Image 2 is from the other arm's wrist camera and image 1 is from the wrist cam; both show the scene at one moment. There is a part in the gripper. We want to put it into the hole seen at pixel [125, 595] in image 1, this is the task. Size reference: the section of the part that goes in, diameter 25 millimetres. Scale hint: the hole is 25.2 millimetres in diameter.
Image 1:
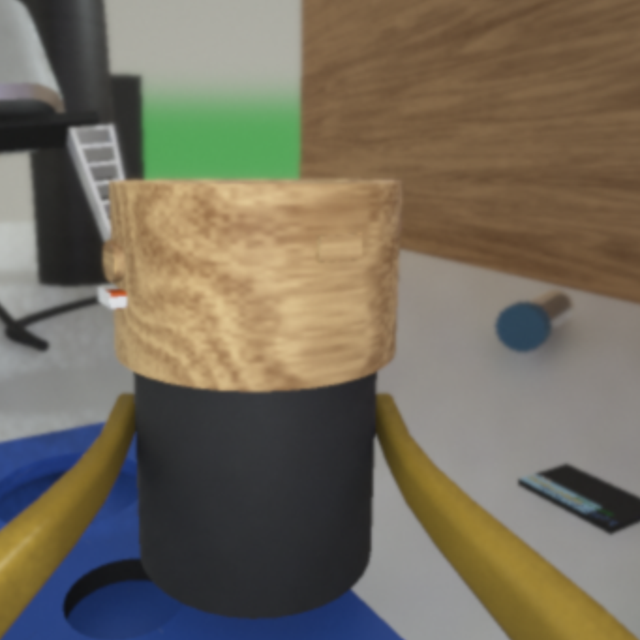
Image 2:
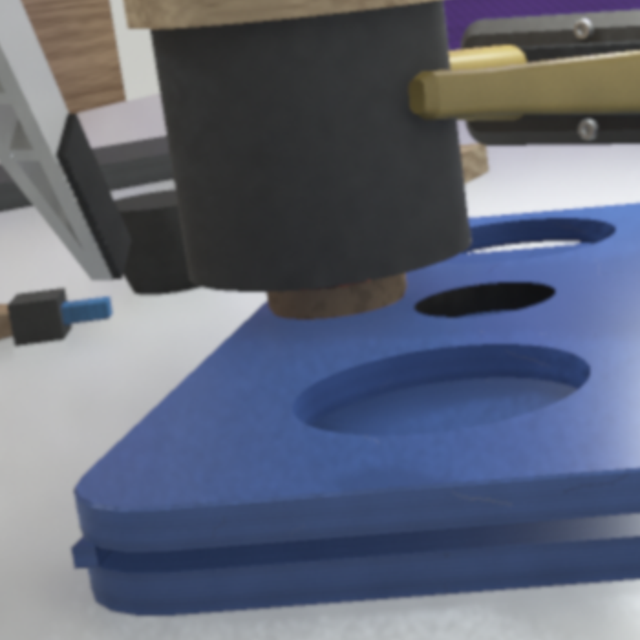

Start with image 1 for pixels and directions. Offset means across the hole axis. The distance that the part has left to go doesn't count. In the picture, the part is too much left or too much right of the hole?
Too much right

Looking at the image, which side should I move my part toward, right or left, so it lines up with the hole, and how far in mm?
Left, 28 mm

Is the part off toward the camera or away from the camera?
away from the camera

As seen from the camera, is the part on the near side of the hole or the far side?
far

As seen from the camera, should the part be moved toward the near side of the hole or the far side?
near
